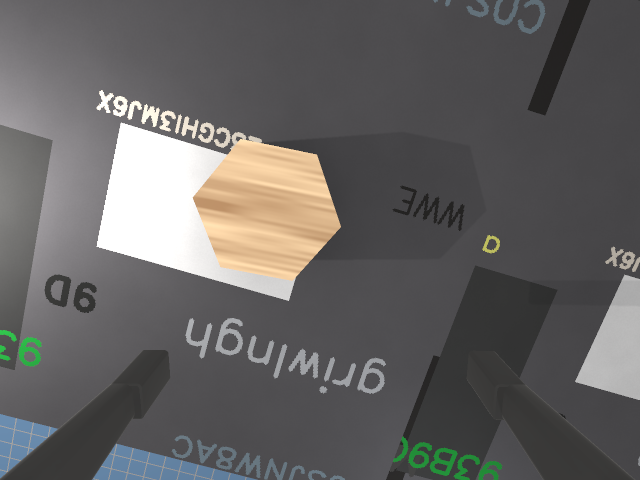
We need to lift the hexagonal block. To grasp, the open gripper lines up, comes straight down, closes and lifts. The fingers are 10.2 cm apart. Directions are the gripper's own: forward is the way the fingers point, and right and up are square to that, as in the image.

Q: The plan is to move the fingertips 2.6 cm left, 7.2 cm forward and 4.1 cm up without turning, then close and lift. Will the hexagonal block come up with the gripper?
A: Yes

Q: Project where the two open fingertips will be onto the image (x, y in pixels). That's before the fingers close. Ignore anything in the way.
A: [164, 216] and [368, 217]

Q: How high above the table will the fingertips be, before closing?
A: 1.1 cm

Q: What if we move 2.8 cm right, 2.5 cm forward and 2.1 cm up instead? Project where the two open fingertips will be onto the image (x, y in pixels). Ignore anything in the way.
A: [261, 283] and [520, 284]

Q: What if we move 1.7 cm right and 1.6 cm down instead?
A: [220, 406] and [510, 407]

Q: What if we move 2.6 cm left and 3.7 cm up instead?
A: [82, 259] and [395, 260]

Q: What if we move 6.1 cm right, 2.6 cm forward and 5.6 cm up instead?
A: [345, 195] and [613, 196]

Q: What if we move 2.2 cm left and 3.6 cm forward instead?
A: [148, 323] and [385, 323]

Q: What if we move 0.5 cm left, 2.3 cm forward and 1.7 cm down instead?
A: [181, 375] and [431, 375]

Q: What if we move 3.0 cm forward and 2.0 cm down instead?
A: [199, 372] and [437, 373]

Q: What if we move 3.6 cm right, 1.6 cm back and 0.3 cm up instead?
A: [267, 382] and [605, 382]
